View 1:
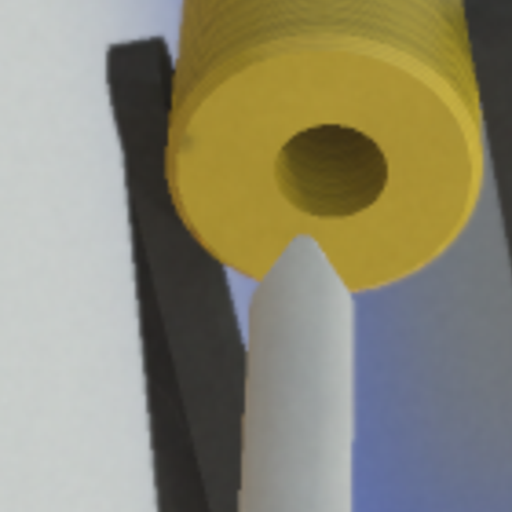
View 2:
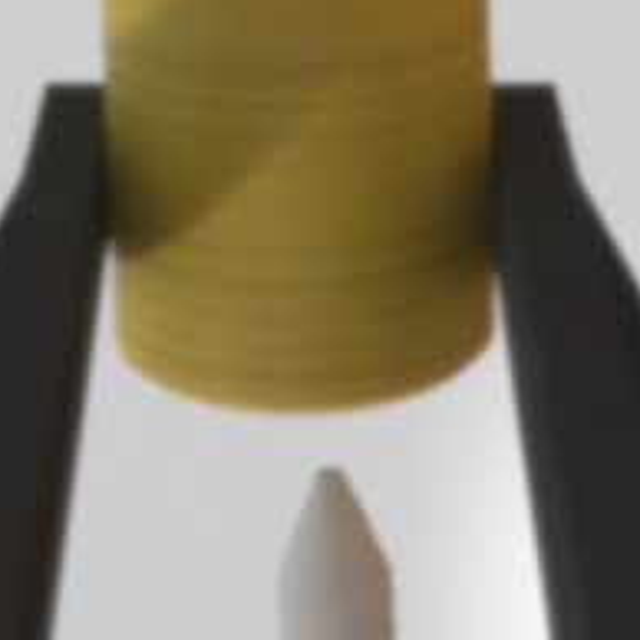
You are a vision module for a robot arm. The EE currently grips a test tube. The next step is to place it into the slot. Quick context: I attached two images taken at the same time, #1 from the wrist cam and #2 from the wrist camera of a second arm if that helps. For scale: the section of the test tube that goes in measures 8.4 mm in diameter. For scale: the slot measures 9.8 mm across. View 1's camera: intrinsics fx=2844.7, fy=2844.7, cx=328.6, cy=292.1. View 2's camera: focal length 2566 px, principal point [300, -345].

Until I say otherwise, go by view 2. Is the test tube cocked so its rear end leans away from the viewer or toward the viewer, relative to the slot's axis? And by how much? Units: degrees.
6° toward
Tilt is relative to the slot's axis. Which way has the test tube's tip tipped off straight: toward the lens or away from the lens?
Away from the lens, by 6°.
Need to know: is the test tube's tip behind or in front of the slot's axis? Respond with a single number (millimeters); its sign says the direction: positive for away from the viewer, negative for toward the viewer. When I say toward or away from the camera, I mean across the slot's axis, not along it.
+0.3
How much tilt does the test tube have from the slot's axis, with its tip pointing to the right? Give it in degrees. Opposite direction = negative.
-1
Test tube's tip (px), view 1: [303, 244]
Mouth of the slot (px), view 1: [330, 171]
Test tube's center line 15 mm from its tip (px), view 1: [299, 371]
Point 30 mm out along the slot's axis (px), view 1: [325, 392]
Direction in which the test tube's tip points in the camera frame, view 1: [0.01, -0.68, 0.73]
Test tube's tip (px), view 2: [329, 472]
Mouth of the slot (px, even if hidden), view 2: [296, 338]
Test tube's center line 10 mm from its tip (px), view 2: [336, 606]
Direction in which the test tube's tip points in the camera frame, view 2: [-0.05, -1.00, -0.04]
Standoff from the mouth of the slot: 10.5 mm
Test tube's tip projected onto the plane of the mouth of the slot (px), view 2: [326, 335]
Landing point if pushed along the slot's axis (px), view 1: [305, 172]
